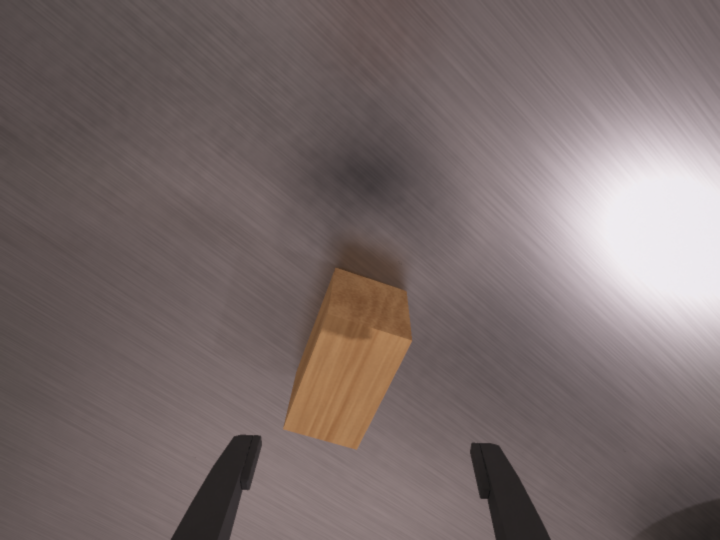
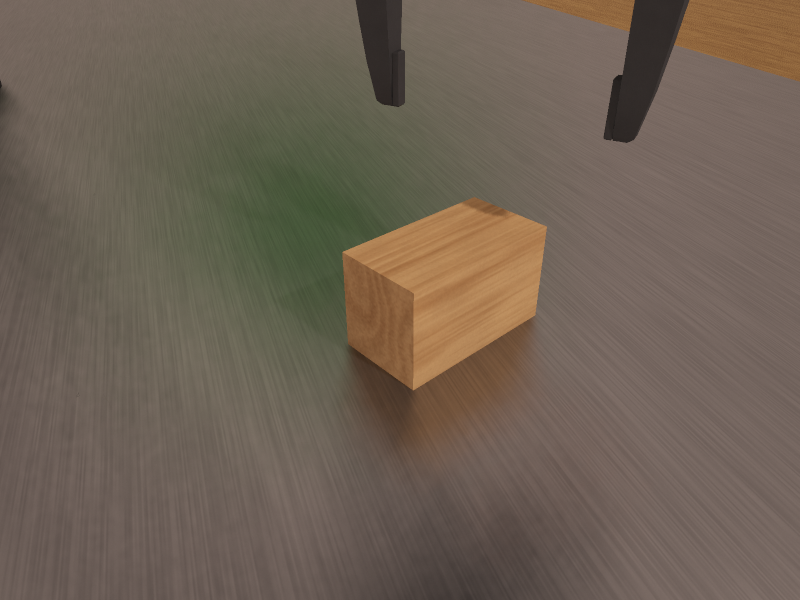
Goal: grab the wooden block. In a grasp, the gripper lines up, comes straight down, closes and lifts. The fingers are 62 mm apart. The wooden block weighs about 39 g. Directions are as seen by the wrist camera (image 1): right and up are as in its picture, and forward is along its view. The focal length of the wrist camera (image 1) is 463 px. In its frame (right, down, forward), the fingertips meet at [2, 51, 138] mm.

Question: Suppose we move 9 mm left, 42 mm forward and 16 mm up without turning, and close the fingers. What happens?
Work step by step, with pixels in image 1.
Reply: Open fingertips: [261, 357] and [421, 362]
Their height above the table: 26 mm
Way in: clear.
The fingers overlap it by 9 mm from their tips.
Width at the pads: 33 mm
Once gripped, the pads press on it about 15° from head-on.
Weight: about 39 g
Center of mass: [346, 358], 6 mm horizontally from the middle of where it's gripped
The pads can hold that.
Answer: It's held firmly, and lifts cleanly.
